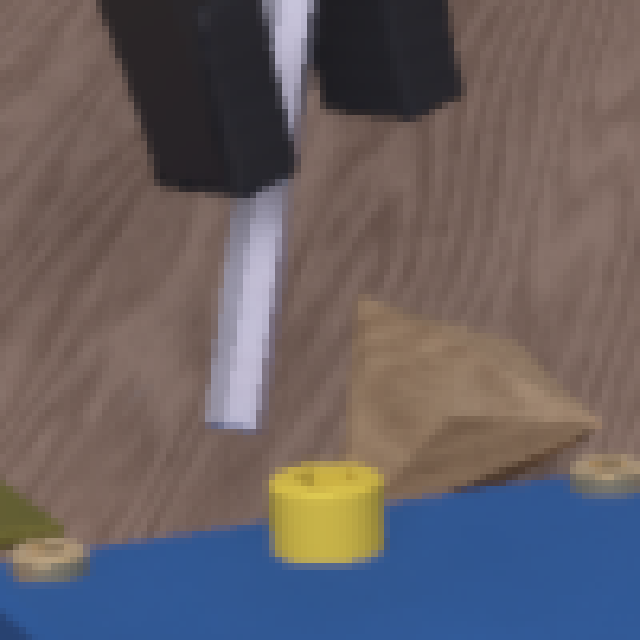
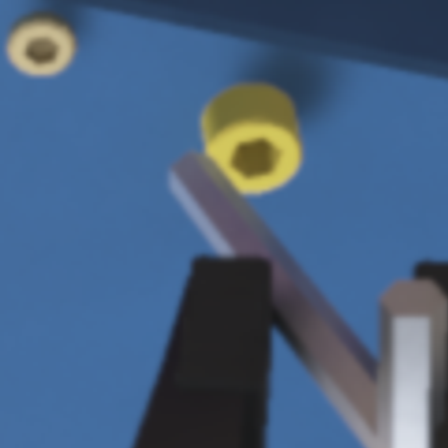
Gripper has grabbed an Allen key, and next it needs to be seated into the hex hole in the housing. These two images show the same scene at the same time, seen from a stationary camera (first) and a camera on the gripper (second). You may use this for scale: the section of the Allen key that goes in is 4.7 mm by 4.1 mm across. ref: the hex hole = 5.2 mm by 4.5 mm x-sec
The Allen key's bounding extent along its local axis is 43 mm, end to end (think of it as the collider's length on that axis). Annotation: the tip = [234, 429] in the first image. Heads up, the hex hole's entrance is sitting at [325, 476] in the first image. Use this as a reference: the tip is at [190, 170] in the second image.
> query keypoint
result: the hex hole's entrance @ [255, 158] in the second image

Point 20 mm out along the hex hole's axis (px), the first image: [314, 223]
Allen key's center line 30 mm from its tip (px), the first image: [285, 40]
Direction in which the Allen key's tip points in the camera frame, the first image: [-0.13, 0.99, -0.04]
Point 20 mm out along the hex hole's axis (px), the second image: [284, 308]
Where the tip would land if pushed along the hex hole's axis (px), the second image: [185, 138]
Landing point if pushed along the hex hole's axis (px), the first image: [237, 487]

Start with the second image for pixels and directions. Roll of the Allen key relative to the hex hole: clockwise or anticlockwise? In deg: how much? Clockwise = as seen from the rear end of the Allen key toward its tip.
Anticlockwise, 19°

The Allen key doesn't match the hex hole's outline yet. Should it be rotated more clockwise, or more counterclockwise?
It should be rotated more clockwise.

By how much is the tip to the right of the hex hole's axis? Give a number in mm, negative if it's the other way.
-6.0

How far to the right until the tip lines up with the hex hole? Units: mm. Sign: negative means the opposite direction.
6.0

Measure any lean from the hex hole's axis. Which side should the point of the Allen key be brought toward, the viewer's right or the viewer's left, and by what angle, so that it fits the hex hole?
The viewer's right, 18°

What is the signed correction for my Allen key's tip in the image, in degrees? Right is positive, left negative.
18°

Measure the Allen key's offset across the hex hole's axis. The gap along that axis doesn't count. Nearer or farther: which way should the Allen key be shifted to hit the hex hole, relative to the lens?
Farther

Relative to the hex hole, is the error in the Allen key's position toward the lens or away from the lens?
Toward the lens

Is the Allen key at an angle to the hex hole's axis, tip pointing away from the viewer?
Yes
